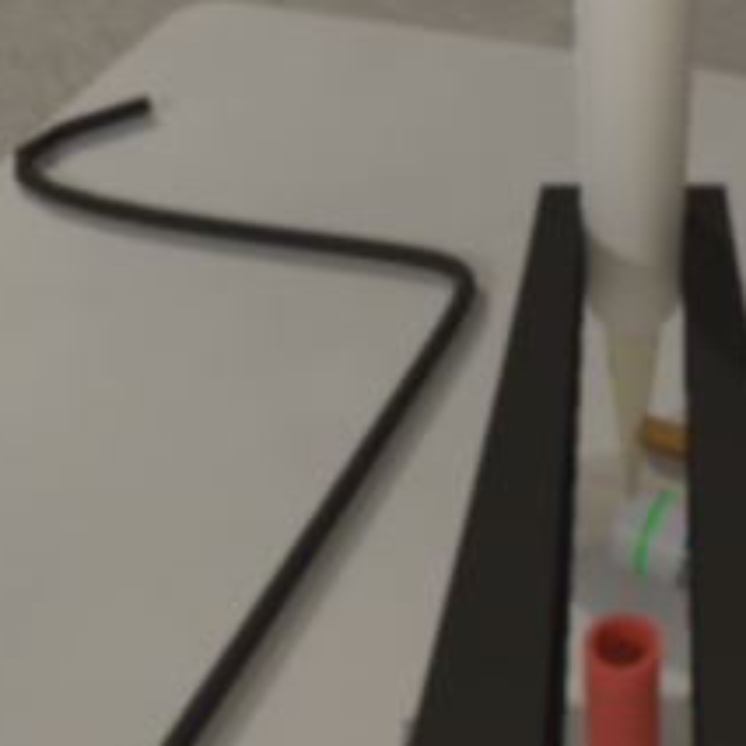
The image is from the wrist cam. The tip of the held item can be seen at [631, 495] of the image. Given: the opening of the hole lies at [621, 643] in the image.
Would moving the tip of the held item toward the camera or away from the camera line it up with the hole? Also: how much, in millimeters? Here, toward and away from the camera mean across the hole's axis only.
Toward, 8.3 mm
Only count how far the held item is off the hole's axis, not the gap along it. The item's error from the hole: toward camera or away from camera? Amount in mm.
Away from camera, 8.3 mm.
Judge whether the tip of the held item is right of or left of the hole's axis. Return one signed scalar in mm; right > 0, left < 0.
1.3
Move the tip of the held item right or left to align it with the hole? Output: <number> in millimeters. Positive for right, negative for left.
-1.3
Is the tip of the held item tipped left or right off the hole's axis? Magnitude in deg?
Left, 0.4°
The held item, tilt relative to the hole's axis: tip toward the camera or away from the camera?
Away
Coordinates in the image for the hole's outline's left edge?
[592, 644]
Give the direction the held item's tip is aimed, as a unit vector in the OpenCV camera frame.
[-0.01, 0.61, 0.79]
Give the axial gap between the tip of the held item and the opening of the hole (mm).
16.0 mm
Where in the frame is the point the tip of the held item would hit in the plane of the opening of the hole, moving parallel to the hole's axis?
[632, 588]
